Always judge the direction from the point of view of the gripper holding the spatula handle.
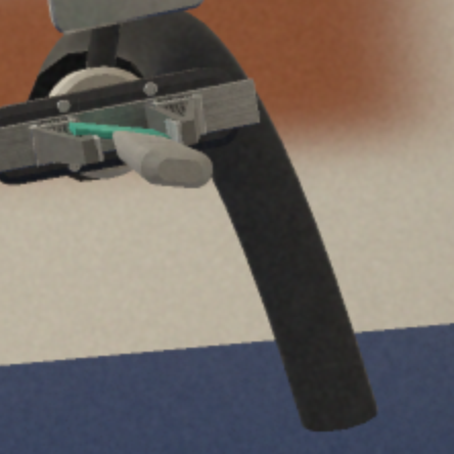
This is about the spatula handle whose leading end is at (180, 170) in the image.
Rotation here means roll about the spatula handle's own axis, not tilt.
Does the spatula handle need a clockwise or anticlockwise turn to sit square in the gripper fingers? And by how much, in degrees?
clockwise, 16 degrees
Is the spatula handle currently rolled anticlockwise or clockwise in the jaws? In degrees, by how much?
anticlockwise, 16 degrees
